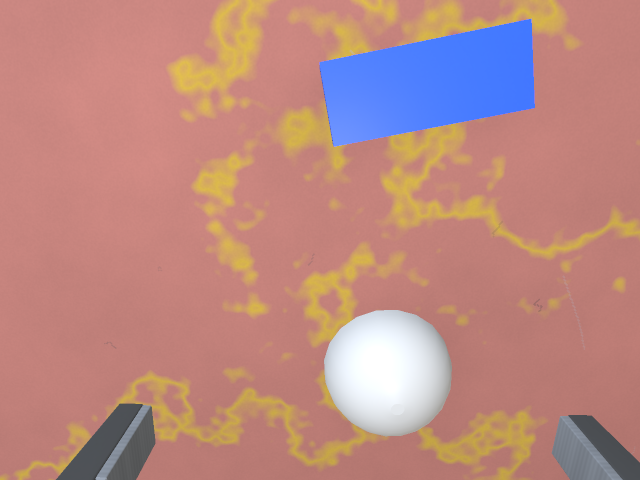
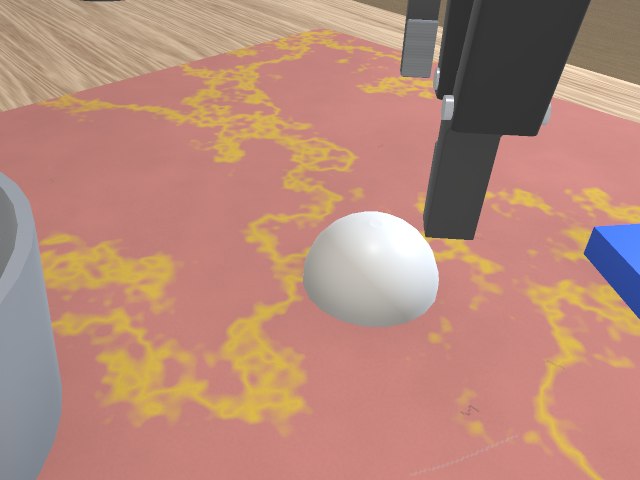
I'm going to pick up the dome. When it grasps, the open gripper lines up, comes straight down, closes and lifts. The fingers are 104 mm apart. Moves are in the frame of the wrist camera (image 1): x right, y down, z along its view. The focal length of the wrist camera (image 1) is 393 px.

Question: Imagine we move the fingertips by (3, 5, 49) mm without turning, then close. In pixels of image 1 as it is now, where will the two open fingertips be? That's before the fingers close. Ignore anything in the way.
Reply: (216, 377) and (486, 384)

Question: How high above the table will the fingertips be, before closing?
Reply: 5 mm

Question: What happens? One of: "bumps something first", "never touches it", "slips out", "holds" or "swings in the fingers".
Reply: holds
